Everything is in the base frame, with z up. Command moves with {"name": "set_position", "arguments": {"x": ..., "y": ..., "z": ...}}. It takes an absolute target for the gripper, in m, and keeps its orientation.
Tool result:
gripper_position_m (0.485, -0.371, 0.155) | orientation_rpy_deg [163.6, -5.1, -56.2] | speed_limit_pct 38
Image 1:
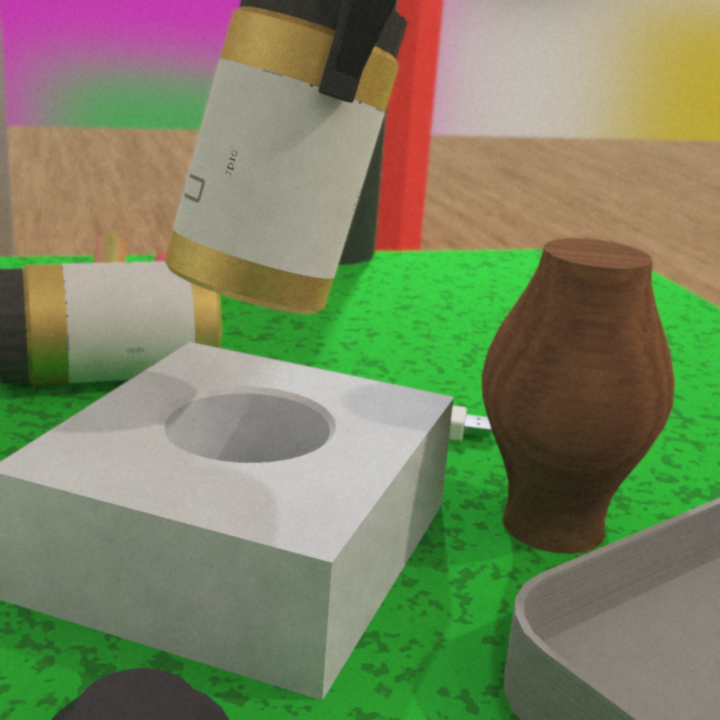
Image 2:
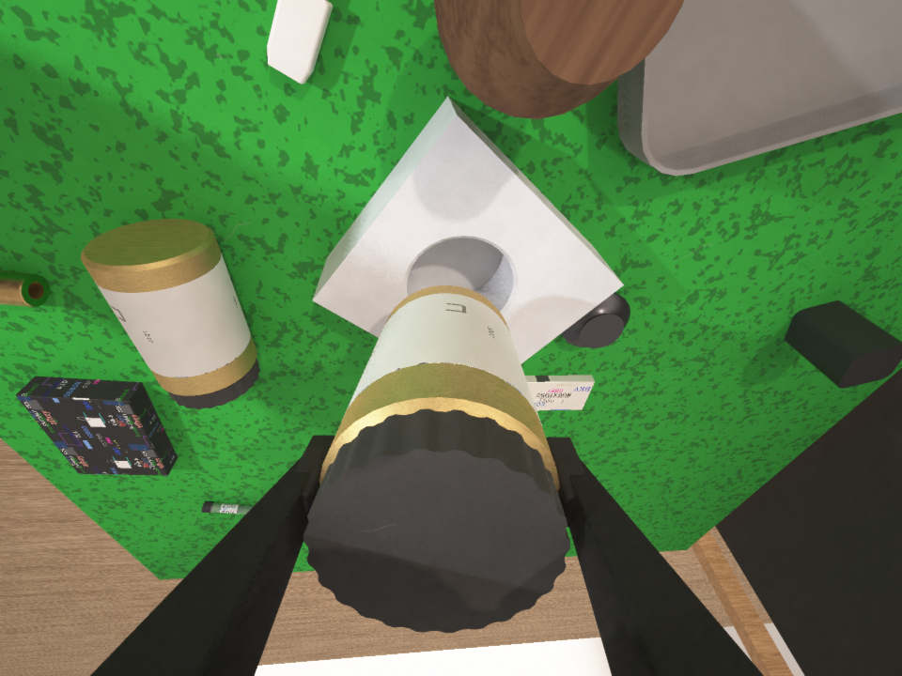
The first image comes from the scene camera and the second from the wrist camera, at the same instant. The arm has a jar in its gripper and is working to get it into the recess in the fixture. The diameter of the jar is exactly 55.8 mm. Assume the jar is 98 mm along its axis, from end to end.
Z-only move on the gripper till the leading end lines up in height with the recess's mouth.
{"name": "set_position", "arguments": {"x": 0.485, "y": -0.371, "z": 0.111}}
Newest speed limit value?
38%
